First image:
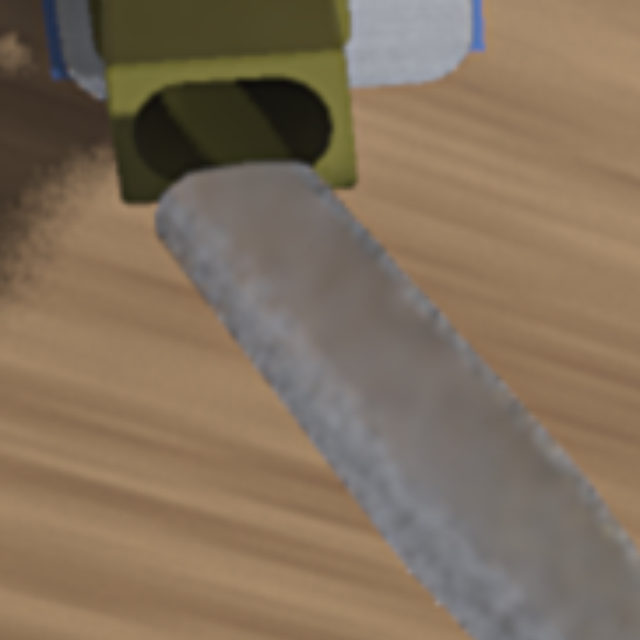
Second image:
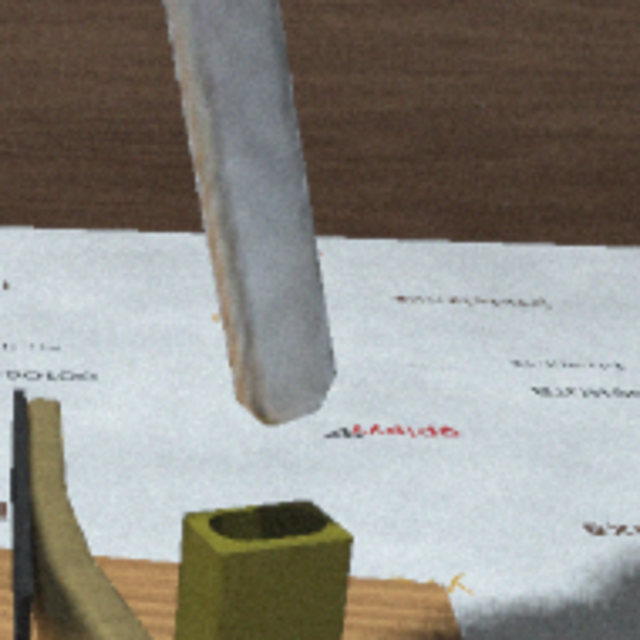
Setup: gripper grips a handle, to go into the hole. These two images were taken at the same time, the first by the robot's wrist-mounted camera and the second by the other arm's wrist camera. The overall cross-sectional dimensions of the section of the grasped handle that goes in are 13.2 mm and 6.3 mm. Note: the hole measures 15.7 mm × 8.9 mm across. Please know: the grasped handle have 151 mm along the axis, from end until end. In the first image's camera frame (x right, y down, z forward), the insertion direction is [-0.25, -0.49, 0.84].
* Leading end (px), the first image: (225,191)
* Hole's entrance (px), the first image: (233,130)
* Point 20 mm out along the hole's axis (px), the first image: (244,230)
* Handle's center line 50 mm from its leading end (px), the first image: (459,475)
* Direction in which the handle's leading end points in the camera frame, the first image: [-0.49, -0.45, 0.74]
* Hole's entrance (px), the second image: (267,523)
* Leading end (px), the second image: (290,413)
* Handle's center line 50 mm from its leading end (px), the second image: (224,20)
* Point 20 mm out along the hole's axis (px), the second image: (281,376)
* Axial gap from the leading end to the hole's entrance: 15.5 mm
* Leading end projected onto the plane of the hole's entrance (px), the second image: (280,527)
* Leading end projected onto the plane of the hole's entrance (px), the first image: (218,115)
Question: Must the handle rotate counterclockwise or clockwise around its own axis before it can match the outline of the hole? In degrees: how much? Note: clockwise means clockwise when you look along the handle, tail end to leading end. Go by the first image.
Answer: 0°
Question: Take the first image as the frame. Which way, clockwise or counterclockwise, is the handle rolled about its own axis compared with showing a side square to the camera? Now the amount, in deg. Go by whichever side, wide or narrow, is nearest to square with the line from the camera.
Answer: Clockwise, 30°
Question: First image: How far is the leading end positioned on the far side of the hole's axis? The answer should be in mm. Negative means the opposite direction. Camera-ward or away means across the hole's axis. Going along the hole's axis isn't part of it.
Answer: -1.4
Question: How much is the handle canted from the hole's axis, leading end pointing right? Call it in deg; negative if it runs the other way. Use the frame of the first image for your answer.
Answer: -15
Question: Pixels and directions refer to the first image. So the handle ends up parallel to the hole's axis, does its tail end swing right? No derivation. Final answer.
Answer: No
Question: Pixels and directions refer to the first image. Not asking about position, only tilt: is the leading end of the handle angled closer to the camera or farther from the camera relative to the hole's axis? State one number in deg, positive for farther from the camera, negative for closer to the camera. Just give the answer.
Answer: -1
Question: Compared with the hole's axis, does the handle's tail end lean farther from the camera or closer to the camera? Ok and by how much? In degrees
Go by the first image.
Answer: Farther, 1°
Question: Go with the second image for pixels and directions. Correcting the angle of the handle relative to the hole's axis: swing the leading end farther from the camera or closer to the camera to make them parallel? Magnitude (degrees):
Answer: Closer, 7°
